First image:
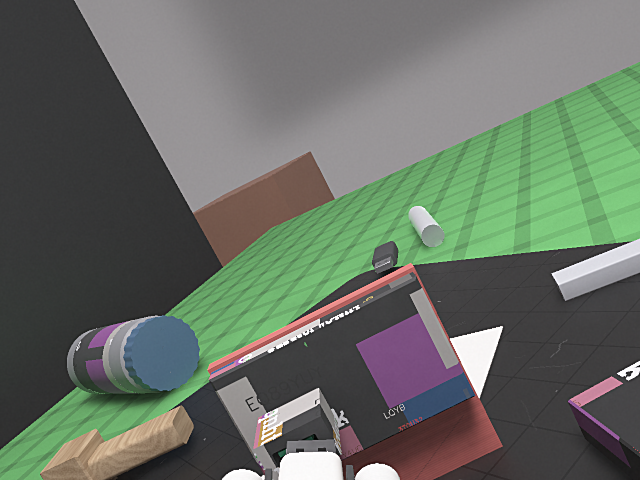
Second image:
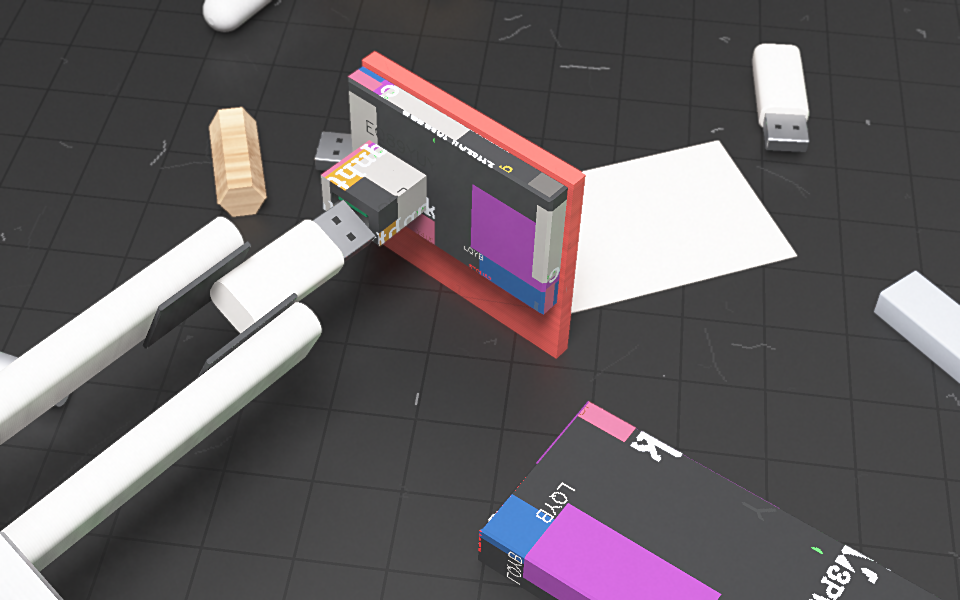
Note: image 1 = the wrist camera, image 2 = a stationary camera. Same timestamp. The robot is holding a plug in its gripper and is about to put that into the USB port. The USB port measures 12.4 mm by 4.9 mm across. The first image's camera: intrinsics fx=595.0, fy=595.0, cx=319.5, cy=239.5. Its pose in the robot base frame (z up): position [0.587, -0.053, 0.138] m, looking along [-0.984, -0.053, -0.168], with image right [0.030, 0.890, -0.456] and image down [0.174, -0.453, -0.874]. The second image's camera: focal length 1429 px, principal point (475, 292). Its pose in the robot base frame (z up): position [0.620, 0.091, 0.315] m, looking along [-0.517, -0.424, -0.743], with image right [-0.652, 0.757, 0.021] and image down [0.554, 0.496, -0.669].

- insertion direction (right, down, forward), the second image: [0.65, -0.55, 0.52]
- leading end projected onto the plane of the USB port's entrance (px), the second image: (361, 217)
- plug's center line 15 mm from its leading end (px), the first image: (311, 477)
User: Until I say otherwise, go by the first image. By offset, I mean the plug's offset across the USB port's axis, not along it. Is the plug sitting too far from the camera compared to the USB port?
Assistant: No
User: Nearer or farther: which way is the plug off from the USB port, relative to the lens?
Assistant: Nearer
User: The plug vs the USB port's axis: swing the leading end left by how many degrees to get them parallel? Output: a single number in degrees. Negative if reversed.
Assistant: 1
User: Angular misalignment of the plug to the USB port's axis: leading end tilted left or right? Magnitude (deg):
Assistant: right, 1°
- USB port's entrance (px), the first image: (297, 451)
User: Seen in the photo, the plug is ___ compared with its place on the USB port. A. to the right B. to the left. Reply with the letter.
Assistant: A
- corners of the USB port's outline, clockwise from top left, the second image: (331, 191), (368, 215), (369, 229), (332, 205)
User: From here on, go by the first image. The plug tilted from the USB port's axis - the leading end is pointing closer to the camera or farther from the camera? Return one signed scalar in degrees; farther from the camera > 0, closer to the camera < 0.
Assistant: 5
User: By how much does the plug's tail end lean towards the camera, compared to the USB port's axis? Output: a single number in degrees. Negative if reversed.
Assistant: 5
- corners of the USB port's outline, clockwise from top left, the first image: (271, 454), (314, 433), (323, 448), (280, 470)
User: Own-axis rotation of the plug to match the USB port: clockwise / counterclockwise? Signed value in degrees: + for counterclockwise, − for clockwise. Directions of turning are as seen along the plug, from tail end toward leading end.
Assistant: 25
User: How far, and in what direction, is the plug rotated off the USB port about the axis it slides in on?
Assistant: 25 degrees clockwise
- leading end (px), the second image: (356, 221)
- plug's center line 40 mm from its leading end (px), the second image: (236, 306)
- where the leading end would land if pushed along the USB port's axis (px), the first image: (311, 445)
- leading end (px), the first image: (311, 448)
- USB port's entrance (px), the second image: (350, 210)
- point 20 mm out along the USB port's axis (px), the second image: (291, 254)
